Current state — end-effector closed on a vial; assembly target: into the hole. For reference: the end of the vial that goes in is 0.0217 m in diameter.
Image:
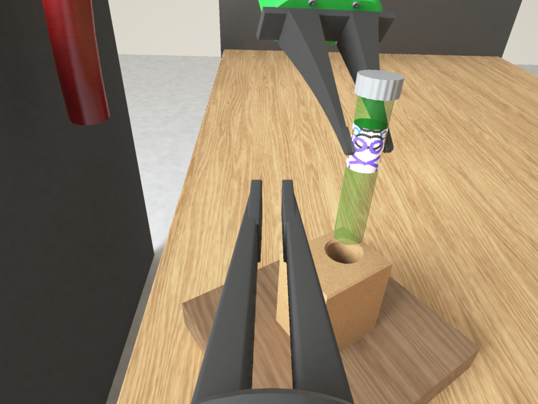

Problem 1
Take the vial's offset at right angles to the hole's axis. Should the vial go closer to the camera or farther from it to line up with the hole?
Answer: Closer
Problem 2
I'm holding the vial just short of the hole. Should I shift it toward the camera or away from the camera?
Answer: I should shift it toward the camera.
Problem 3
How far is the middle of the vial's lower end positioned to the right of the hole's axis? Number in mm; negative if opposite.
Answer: 1
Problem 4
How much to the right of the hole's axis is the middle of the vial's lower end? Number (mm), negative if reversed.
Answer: 1
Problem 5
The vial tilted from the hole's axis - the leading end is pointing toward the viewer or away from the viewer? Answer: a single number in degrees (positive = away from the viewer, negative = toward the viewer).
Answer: -4
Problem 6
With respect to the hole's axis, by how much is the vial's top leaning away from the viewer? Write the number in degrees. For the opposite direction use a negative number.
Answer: 4
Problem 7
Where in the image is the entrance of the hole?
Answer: (343, 250)
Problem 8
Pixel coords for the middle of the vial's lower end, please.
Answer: (347, 237)
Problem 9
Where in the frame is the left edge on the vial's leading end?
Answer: (334, 234)
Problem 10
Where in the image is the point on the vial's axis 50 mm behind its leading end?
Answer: (360, 176)
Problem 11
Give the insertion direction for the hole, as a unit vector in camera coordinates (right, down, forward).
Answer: [-0.03, 0.82, 0.57]
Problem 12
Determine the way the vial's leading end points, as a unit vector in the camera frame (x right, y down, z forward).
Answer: [-0.06, 0.86, 0.51]
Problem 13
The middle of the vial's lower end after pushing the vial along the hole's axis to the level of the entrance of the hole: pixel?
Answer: (345, 248)
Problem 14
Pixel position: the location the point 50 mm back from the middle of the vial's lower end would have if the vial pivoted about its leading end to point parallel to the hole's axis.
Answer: (358, 178)
